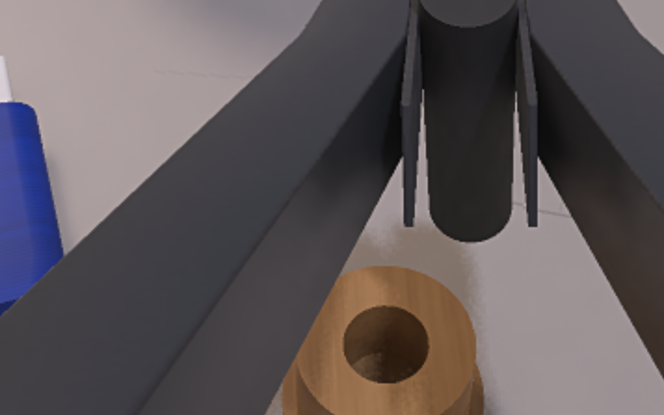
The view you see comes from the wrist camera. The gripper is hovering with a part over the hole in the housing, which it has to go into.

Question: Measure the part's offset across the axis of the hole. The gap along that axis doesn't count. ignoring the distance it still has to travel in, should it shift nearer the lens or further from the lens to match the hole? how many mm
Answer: nearer the lens, 4 mm
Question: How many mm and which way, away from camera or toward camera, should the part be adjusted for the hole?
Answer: 4 mm toward the camera.
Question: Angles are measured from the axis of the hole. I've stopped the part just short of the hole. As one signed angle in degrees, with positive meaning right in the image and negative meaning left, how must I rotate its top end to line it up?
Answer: 4°
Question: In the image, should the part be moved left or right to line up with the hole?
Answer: Left
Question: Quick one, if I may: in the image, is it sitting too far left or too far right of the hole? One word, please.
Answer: right
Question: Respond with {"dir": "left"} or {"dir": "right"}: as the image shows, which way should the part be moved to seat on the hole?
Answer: {"dir": "left"}
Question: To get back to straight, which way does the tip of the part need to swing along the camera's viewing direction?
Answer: Toward the camera
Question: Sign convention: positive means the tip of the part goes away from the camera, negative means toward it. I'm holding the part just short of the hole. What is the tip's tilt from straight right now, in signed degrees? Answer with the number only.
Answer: 6
